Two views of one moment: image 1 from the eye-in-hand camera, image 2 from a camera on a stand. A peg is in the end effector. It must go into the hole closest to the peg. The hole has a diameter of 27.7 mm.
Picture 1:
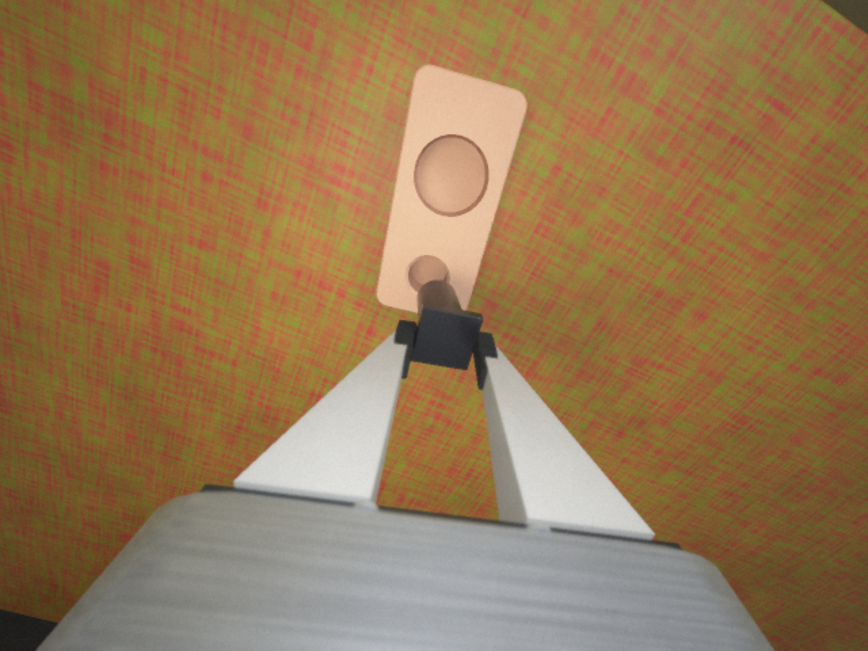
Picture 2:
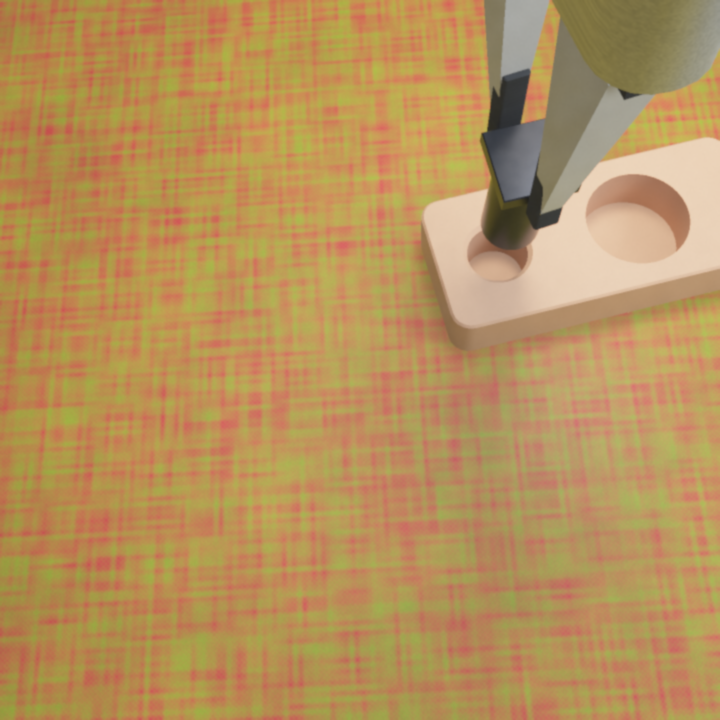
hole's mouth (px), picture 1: x=427, y=277
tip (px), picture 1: x=436, y=299
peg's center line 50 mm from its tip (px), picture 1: x=445, y=335
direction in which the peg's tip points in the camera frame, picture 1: [-0.08, -0.44, 0.89]
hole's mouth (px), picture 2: x=497, y=251
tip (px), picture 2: x=509, y=222
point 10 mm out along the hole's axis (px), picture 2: x=499, y=240
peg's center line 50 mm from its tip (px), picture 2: x=529, y=164
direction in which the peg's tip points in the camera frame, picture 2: [0.02, 0.28, 0.96]
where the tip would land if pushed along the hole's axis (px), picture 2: x=501, y=266
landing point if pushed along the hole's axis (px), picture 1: x=438, y=280

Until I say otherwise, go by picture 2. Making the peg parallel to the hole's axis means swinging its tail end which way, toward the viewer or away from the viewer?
away

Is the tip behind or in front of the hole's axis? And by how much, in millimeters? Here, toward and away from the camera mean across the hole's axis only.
in front, 7.2 mm

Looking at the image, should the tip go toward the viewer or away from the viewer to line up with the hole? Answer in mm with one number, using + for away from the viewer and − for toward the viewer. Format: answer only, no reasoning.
7.2

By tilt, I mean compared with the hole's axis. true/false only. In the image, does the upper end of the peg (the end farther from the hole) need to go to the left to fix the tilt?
true

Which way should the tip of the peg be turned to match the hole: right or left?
Right
